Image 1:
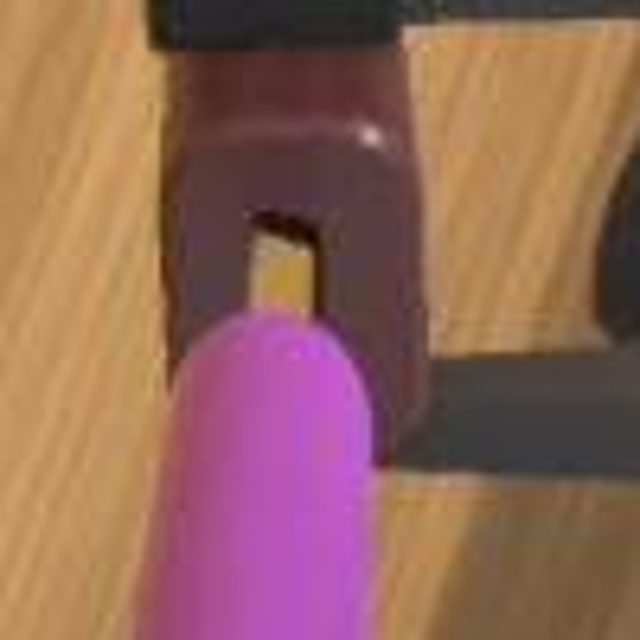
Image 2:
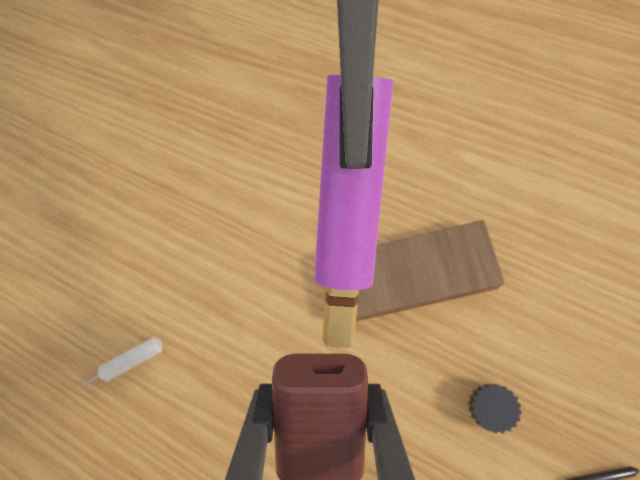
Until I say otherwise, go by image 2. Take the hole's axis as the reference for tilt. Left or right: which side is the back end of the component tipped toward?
Right

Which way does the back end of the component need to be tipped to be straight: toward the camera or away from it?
The back end needs to be tipped toward the camera.

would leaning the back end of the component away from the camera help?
no

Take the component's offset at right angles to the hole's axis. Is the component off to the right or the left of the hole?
It's off to the right.

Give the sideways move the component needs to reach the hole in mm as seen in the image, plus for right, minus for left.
-2.8 mm

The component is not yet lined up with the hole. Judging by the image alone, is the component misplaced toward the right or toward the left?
Toward the right
